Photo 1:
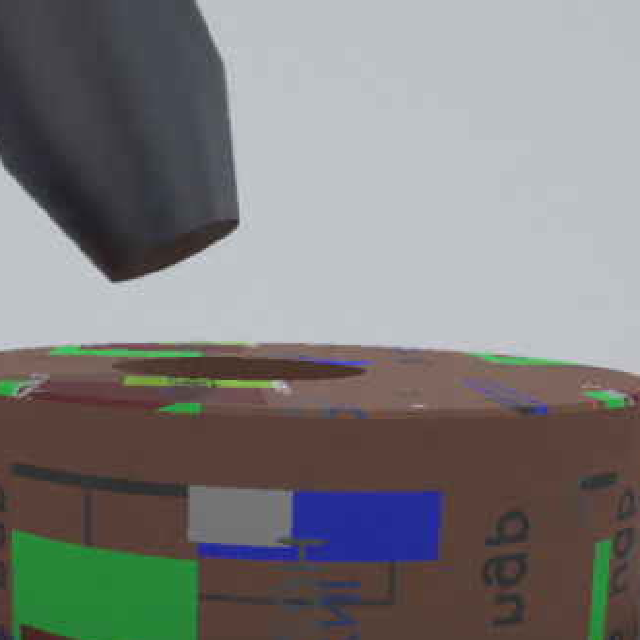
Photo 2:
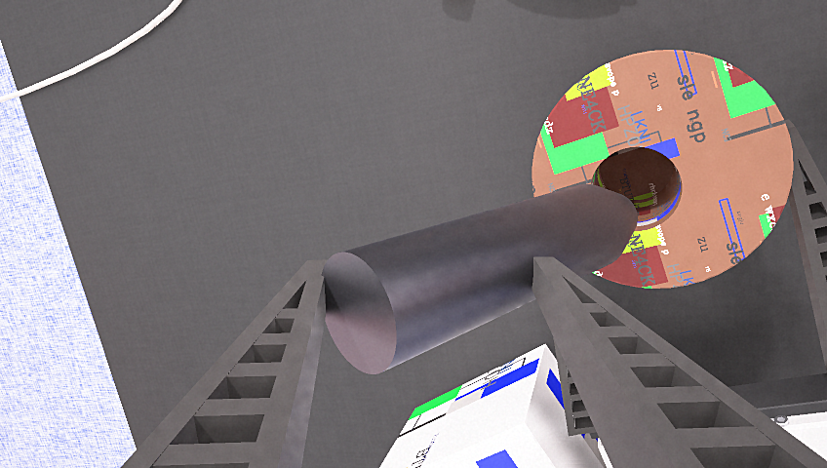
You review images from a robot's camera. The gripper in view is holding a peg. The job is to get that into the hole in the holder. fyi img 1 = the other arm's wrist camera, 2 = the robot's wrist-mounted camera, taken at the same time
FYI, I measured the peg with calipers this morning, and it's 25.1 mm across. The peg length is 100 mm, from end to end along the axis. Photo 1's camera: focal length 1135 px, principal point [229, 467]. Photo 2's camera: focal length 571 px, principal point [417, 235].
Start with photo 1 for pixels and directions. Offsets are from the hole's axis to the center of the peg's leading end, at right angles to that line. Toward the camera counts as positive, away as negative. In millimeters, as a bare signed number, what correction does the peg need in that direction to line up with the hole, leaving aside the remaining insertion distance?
-4.0

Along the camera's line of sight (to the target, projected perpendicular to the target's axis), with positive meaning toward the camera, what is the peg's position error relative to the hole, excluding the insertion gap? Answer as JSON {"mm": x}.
{"mm": 4.0}

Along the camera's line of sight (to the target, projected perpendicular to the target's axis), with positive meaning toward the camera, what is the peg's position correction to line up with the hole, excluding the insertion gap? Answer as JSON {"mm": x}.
{"mm": -4.0}

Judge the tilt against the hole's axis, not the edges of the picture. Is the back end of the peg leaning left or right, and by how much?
Left, 25°

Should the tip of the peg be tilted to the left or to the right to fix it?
The tip should be tilted to the left.

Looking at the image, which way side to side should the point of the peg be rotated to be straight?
Left

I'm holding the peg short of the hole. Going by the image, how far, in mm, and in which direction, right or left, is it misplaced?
7.0 mm, left

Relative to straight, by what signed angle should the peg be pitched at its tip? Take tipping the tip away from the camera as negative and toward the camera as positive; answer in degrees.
-10°

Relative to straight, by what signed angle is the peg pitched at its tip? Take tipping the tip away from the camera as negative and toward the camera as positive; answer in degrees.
+10°

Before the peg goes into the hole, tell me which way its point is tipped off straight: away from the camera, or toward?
Toward
